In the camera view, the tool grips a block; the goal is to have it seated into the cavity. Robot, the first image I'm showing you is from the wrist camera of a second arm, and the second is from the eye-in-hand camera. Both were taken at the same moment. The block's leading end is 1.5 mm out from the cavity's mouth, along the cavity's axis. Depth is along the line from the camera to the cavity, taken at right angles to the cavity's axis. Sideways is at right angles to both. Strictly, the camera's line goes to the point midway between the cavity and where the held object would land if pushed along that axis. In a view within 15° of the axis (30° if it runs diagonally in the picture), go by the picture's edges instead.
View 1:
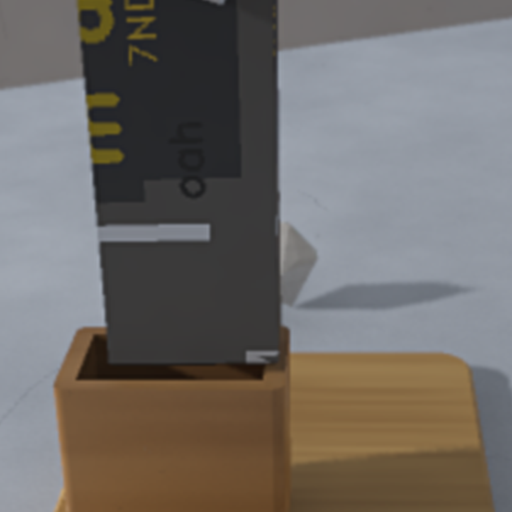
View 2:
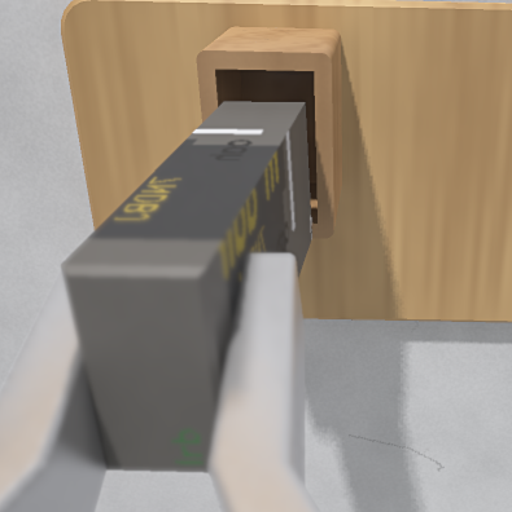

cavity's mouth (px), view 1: (174, 356)
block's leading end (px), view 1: (197, 346)
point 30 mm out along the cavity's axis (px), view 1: (163, 158)
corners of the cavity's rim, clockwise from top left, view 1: (93, 334), (269, 333), (263, 380), (74, 380)
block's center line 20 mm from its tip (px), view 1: (190, 218)
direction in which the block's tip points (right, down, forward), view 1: [0.07, 0.83, 0.55]
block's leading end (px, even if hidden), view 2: (270, 170)
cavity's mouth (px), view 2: (268, 149)
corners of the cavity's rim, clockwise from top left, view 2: (214, 68), (314, 71), (317, 223), (227, 221)
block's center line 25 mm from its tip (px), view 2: (242, 219)
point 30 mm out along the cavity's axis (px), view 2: (241, 205)
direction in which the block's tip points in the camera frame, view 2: [0.04, -0.49, 0.87]
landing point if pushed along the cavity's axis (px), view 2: (271, 168)
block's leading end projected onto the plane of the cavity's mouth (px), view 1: (197, 355)

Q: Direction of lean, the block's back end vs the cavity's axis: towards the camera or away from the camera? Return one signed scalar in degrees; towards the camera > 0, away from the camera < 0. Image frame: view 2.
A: -1.1

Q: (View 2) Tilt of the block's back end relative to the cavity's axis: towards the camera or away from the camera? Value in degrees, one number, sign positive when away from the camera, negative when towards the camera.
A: 1.1

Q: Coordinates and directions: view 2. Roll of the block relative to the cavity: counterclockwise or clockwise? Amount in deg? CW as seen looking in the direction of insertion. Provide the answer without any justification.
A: counterclockwise, 1.3°

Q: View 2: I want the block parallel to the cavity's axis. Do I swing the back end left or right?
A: right

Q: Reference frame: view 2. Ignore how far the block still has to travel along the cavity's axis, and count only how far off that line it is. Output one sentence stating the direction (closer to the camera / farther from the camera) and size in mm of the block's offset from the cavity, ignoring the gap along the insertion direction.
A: The block is 2.9 mm farther from the camera.

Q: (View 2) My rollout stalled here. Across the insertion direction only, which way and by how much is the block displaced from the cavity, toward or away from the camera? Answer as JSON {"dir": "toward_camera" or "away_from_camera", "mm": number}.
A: {"dir": "away_from_camera", "mm": 2.9}
